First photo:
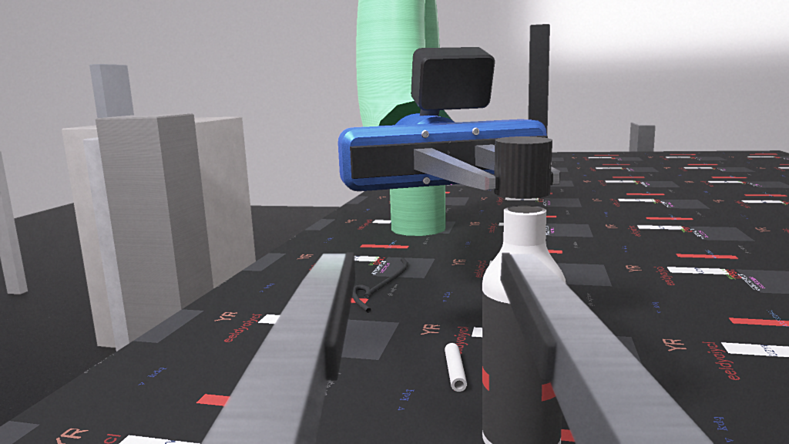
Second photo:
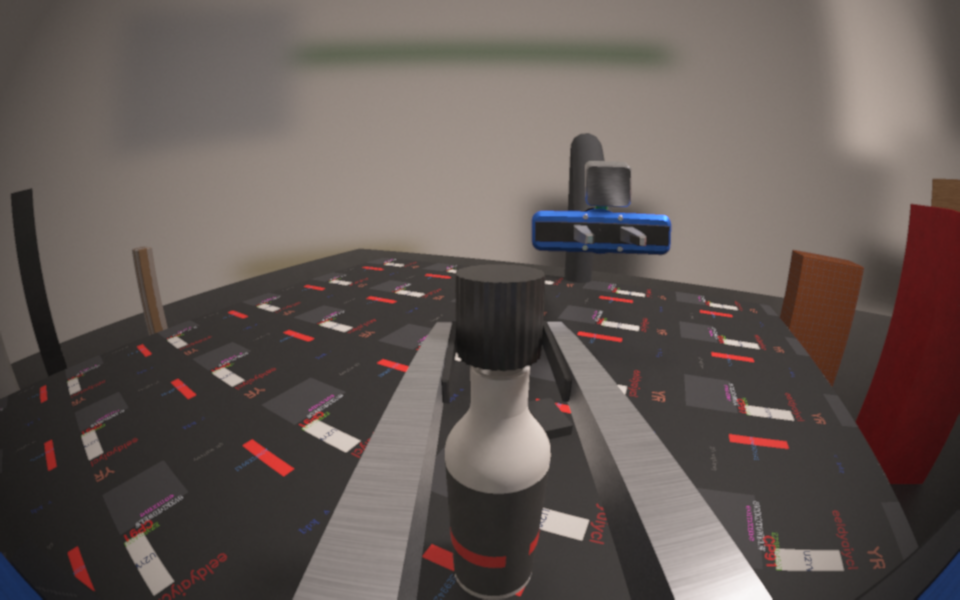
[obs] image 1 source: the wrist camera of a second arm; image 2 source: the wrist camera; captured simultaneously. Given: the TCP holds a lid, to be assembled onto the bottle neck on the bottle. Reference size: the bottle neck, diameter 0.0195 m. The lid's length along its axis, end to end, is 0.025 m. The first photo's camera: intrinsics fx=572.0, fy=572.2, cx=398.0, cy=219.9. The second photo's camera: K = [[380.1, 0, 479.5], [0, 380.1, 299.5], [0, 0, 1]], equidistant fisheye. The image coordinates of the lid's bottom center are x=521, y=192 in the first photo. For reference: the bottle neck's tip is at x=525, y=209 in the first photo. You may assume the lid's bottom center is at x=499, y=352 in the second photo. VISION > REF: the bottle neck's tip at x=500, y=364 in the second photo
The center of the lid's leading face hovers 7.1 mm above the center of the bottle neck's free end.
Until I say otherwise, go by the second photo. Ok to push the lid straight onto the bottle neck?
Not yet. Tilt the lid's tail end 2° towards the camera, pivoting on its bottom. Move the lid 0.0054 m away from the camera. Then push it straight on.
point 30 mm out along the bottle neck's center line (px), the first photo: x=526, y=145
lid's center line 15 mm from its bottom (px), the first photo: x=522, y=161
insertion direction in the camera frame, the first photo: [0.03, 0.97, 0.23]
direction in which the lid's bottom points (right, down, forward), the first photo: [0.03, 0.96, 0.26]
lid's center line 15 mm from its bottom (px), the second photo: x=499, y=305
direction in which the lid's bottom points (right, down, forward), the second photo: [0.00, 0.96, 0.27]
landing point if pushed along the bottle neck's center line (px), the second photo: x=498, y=372
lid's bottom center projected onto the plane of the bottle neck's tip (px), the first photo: x=521, y=207
